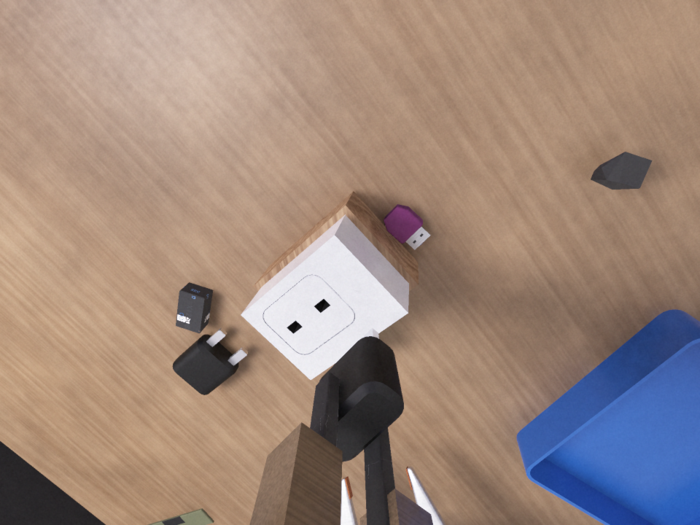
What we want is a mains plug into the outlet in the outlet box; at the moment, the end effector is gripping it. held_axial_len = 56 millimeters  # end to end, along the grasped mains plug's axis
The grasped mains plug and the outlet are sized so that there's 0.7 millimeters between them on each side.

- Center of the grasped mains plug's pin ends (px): (355, 349)
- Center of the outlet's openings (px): (308, 316)
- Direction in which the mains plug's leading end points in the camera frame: [0.00, -0.30, 0.95]
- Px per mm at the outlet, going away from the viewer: 1.5
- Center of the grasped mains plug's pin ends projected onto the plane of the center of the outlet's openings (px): (361, 324)
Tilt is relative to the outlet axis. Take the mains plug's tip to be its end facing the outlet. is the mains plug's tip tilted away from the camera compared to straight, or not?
yes
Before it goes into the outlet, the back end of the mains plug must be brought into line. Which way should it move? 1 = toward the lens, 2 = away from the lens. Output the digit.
2
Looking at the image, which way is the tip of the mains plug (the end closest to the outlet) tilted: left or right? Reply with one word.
left
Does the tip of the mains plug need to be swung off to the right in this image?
Yes.
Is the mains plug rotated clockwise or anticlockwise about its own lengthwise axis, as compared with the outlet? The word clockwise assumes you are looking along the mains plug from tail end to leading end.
Anticlockwise
